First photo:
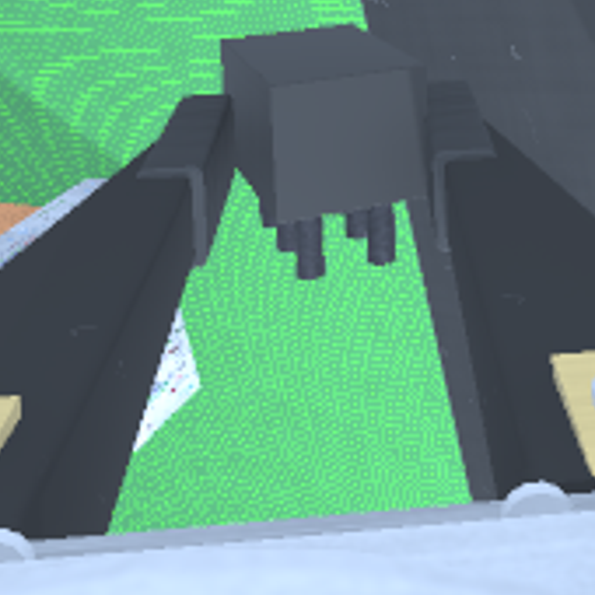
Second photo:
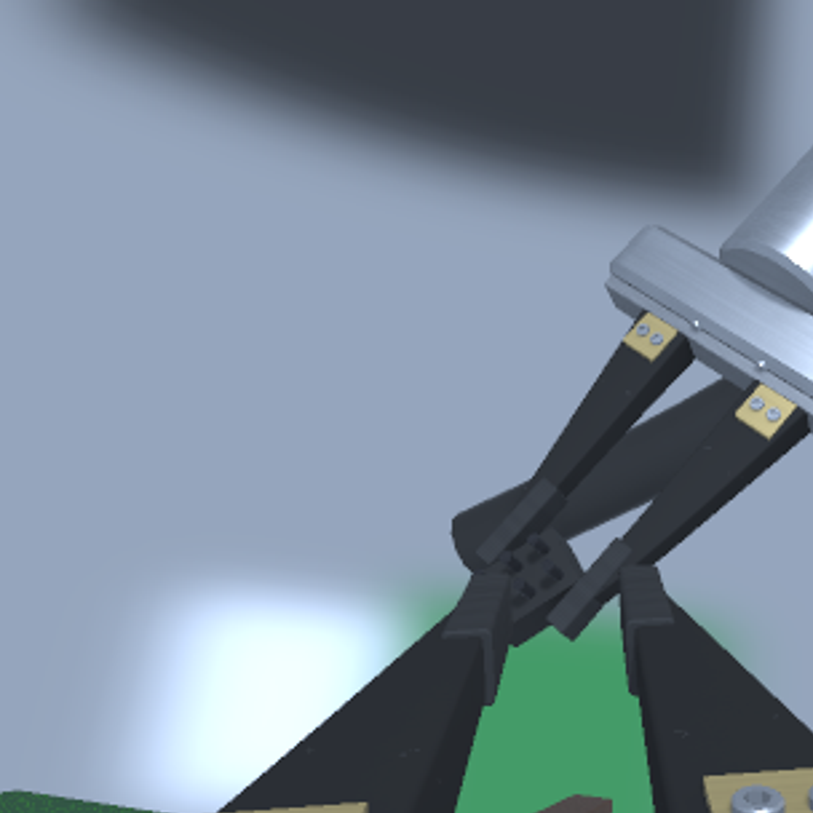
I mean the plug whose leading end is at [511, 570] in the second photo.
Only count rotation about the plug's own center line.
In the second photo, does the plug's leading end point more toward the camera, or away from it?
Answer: Toward

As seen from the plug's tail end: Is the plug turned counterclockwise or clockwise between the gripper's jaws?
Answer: Counterclockwise

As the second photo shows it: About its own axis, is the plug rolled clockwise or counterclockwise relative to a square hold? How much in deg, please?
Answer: 18.2° clockwise

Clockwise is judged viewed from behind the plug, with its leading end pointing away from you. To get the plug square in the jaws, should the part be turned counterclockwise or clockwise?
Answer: Clockwise

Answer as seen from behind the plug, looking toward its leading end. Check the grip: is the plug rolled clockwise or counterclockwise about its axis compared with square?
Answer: Counterclockwise
